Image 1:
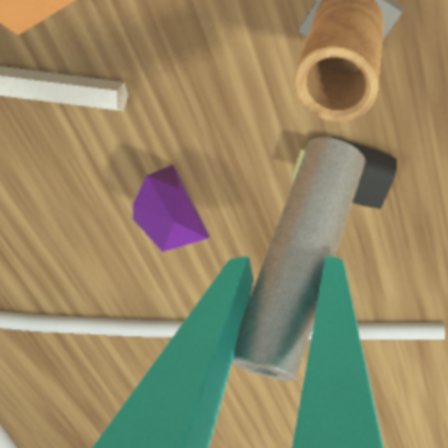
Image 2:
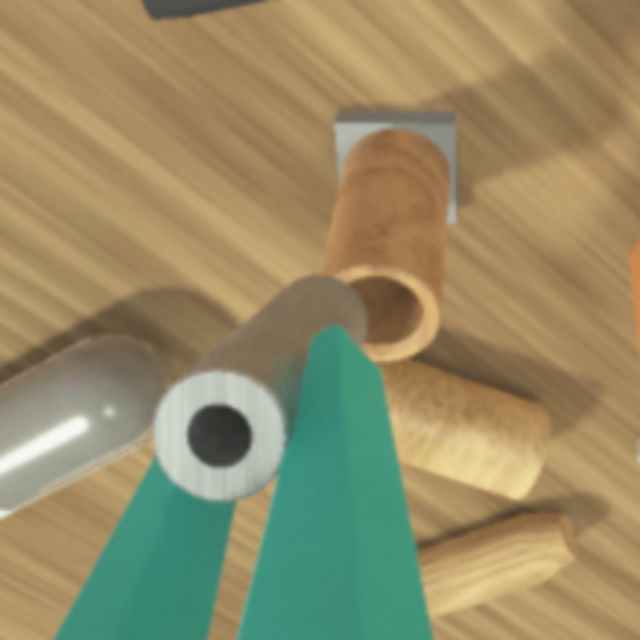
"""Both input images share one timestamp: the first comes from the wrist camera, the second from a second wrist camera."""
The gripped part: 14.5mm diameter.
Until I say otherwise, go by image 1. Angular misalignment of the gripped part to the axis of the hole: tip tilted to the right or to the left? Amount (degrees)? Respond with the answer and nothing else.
right, 7°
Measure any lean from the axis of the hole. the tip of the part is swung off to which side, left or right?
right
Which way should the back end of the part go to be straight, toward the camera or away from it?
Toward the camera, by 28°.
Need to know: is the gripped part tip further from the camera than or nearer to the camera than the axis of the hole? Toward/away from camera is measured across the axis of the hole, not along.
further
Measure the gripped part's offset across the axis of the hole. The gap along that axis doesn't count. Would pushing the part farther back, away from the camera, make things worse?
Yes
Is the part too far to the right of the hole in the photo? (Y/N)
Y
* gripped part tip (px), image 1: (336, 154)
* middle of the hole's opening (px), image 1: (335, 86)
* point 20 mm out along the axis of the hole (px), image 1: (326, 128)
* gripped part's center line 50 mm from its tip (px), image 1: (265, 359)
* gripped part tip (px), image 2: (319, 321)
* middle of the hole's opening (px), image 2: (377, 315)
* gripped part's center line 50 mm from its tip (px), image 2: (225, 428)
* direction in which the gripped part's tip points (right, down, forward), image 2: [0.04, -0.11, 0.99]
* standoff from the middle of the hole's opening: 12.5 mm
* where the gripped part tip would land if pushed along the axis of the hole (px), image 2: (330, 269)
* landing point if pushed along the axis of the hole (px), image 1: (341, 127)
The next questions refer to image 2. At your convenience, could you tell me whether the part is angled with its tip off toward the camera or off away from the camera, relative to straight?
Away
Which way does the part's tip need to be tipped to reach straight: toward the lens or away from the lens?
Toward the lens, by 28°.
